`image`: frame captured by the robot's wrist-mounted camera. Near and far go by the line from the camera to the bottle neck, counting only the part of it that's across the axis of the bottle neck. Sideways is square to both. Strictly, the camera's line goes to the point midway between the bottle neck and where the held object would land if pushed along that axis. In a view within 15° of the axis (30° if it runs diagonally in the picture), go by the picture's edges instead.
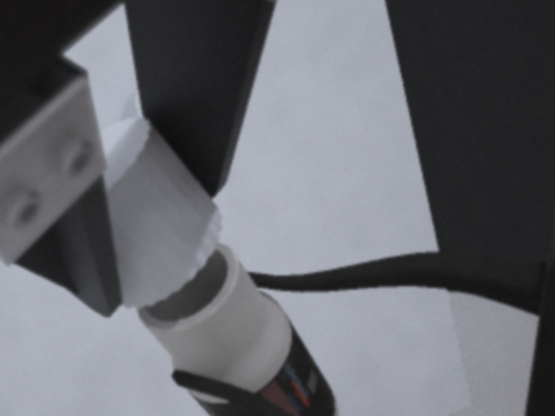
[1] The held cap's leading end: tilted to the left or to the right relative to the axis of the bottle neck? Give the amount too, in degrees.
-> right, 6°
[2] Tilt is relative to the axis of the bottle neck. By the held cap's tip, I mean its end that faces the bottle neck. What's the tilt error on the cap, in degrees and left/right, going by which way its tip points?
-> 6° right
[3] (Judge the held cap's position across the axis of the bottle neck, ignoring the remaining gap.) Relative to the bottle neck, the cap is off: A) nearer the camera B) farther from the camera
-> B
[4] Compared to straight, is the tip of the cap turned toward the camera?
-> Yes
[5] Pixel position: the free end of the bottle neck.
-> (185, 282)
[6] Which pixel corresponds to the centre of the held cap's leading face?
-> (164, 251)
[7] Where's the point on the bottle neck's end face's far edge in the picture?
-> (165, 256)
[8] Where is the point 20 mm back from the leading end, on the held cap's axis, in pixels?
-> (115, 199)
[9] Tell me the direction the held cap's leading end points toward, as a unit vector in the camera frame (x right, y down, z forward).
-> [0.56, 0.65, 0.51]
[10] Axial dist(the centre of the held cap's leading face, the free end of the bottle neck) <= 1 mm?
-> no
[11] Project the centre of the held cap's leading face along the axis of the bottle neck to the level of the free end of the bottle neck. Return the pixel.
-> (179, 271)
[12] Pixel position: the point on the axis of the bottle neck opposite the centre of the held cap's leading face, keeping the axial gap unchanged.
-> (169, 262)
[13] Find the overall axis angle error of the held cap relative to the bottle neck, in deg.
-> 7°
